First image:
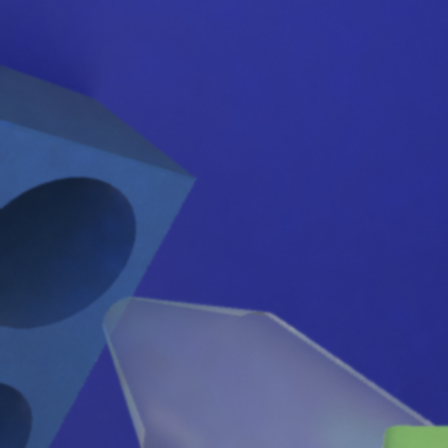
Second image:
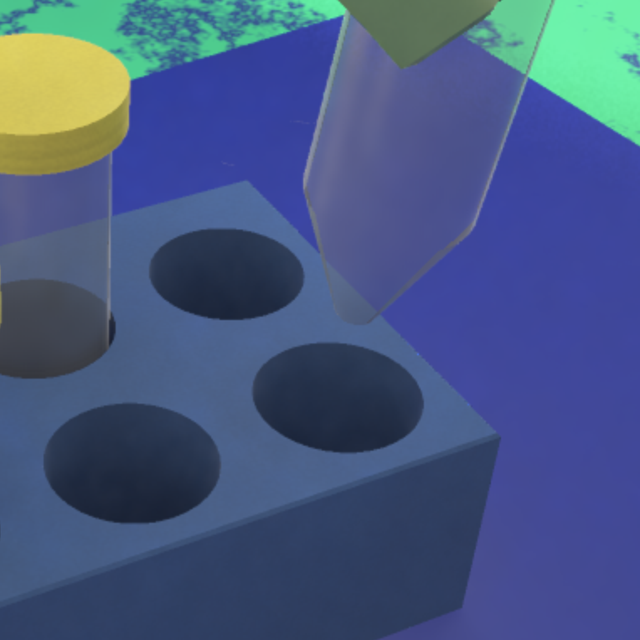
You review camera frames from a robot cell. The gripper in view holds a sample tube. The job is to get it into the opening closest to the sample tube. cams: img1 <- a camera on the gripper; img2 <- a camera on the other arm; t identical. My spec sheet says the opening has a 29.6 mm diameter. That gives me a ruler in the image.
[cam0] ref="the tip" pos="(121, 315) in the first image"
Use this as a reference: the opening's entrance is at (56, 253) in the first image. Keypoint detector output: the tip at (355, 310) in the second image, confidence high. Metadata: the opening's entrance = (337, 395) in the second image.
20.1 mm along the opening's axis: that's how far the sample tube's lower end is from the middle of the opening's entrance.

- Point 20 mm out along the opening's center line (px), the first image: (111, 312)
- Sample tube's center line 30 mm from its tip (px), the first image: (246, 414)
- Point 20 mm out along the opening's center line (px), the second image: (350, 303)
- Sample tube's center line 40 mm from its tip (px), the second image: (415, 112)
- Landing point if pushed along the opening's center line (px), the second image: (342, 403)
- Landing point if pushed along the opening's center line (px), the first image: (66, 257)
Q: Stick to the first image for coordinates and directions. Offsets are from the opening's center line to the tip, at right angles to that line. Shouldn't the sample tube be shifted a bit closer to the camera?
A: Yes
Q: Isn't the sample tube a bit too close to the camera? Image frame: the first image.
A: No
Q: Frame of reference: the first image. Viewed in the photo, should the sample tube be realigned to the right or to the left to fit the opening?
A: Left
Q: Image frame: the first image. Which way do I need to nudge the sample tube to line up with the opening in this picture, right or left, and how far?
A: Left, 0.7 mm
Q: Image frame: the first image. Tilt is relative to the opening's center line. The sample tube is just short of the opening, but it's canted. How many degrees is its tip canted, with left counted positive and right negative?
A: +6°
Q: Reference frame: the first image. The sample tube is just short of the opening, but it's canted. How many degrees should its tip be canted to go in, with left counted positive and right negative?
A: -6°
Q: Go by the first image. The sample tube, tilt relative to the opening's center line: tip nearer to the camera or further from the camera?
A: Nearer
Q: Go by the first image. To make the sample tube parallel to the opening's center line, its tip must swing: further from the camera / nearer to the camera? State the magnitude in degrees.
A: Further, 5°
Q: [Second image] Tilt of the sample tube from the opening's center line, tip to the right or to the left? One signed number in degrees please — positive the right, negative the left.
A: -7
